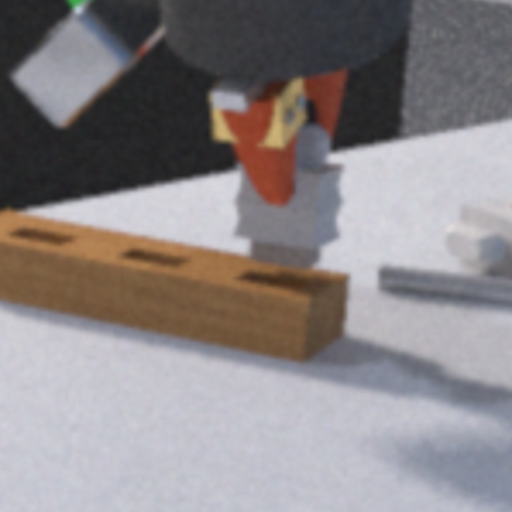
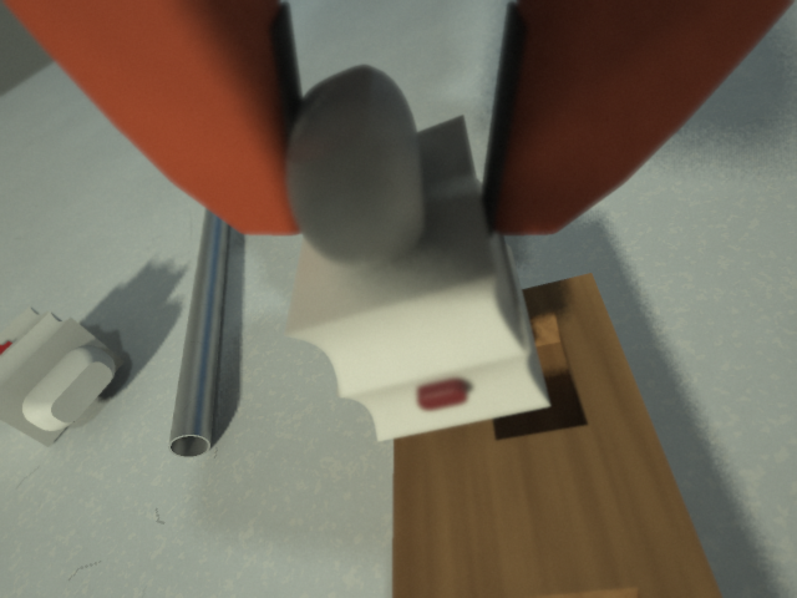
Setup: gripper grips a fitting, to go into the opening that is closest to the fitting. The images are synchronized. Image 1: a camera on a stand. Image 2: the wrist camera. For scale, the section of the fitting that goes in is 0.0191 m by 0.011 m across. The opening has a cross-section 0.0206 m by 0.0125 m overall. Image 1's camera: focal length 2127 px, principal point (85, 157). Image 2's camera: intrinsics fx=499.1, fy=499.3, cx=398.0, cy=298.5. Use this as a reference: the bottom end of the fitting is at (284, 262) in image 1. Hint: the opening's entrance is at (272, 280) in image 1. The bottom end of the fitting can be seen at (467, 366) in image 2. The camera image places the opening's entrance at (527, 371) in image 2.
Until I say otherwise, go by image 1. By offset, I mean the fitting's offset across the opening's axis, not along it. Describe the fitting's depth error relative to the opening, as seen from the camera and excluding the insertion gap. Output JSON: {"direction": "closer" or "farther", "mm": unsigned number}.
{"direction": "farther", "mm": 7.6}

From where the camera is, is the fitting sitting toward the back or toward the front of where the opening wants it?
back

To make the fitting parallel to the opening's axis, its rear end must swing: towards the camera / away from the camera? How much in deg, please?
3.1° towards
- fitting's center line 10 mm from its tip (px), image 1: (286, 230)
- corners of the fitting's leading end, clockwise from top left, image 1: (250, 260), (263, 254), (318, 263), (306, 269)
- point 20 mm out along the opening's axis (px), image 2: (501, 279)
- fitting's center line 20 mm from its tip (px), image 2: (420, 277)
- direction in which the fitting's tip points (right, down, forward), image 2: [0.38, 0.63, 0.67]
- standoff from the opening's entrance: 3.9 mm
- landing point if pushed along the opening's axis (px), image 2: (473, 381)
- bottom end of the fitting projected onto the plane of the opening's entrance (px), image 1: (283, 274)

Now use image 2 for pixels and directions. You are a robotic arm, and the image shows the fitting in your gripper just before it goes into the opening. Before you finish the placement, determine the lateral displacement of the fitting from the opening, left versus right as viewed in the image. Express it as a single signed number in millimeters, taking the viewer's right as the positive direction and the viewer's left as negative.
-8.1 mm

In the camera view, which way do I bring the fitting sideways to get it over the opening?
To the right
